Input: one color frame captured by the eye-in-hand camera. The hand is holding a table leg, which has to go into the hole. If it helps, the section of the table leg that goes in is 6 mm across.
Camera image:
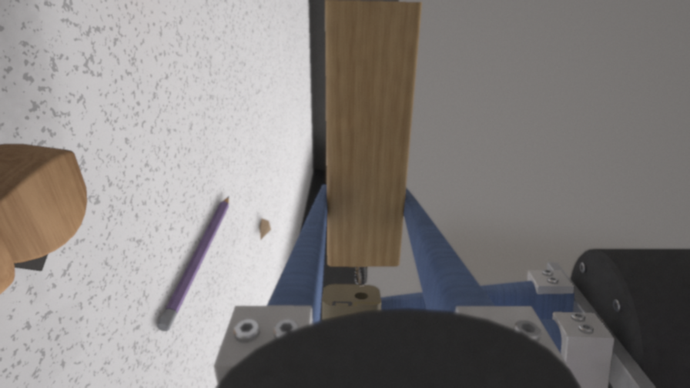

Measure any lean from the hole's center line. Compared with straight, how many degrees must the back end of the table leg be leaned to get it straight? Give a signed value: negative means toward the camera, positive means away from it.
+11°

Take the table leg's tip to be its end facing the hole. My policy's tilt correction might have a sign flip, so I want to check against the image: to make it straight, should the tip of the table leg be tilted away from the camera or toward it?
The tip should be tilted toward the camera.

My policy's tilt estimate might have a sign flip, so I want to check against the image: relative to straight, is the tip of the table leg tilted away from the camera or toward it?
The tip is tilted away from the camera.
